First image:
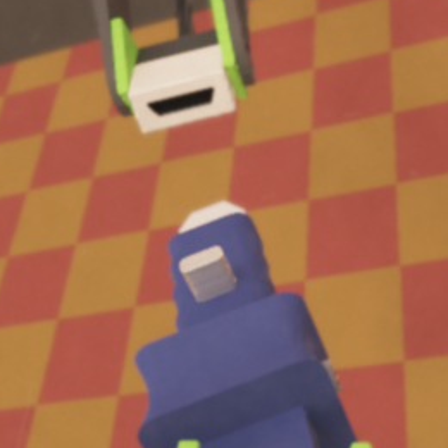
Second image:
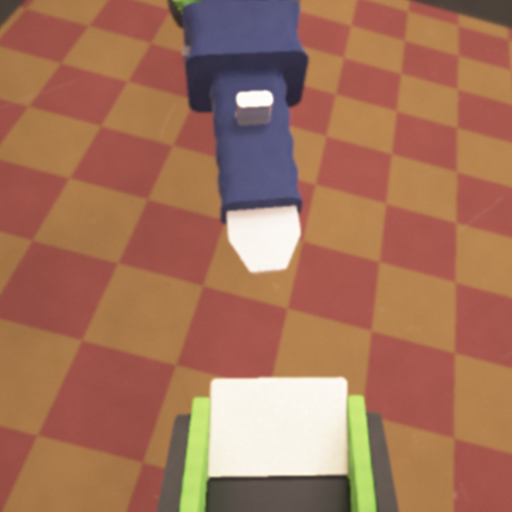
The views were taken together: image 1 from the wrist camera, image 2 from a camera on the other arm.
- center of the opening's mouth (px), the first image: (182, 102)
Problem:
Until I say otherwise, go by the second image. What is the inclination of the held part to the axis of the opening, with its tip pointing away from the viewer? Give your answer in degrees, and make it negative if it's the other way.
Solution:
0
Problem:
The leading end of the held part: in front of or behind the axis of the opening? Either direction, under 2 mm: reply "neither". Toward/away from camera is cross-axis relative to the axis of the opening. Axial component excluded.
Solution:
behind
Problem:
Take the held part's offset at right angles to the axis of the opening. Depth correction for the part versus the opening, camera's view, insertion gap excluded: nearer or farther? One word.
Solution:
nearer
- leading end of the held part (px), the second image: (267, 270)
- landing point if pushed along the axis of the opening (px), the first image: (210, 150)
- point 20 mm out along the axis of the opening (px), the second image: (279, 262)
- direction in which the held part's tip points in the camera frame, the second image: [0.13, 0.89, -0.44]
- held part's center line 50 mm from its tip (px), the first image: (245, 402)
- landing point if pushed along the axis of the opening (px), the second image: (266, 394)
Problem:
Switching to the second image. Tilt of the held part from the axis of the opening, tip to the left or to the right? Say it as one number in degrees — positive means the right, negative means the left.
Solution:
7
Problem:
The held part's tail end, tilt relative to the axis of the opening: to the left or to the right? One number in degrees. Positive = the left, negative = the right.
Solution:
7
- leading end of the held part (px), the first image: (209, 210)
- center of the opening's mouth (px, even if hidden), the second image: (278, 383)
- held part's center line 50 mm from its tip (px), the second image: (244, 58)
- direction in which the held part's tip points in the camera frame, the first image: [-0.22, -0.51, 0.83]
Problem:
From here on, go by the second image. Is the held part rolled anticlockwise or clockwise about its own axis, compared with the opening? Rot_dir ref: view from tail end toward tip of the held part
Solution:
anticlockwise
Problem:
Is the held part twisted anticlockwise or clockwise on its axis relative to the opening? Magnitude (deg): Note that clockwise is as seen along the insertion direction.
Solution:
anticlockwise, 4°
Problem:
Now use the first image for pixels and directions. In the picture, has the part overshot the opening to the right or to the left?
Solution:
It has overshot to the right.
